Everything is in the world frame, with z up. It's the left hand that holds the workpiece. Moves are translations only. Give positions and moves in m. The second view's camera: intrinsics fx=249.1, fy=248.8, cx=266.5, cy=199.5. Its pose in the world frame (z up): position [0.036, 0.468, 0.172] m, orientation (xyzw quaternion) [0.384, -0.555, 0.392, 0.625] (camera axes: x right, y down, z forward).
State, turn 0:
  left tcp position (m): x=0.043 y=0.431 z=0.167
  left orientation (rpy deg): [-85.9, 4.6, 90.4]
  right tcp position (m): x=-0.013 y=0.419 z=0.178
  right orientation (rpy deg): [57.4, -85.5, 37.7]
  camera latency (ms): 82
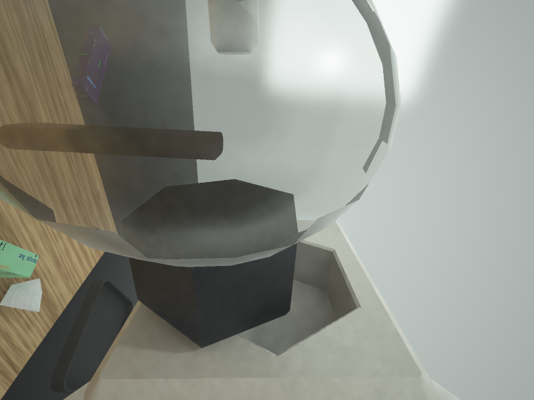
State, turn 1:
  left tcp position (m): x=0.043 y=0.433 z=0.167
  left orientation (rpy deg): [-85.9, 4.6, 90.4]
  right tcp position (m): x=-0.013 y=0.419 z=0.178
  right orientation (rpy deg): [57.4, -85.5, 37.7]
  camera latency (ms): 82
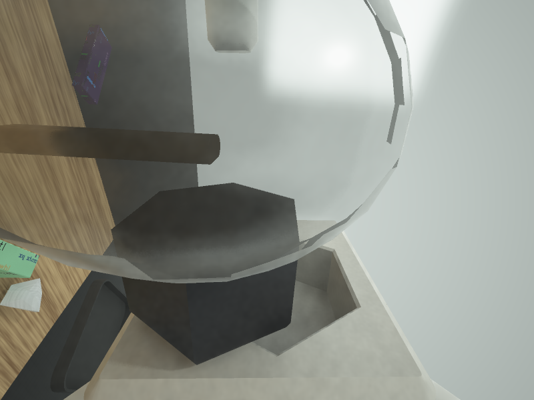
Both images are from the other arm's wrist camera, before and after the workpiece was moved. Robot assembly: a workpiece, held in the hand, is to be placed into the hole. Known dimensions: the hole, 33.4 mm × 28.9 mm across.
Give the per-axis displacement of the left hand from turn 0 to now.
x=0.000 y=0.002 z=0.000

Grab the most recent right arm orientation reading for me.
[57.4, -85.5, 37.7]

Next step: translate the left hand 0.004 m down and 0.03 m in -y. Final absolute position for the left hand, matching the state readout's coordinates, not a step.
x=0.043 y=0.403 z=0.163
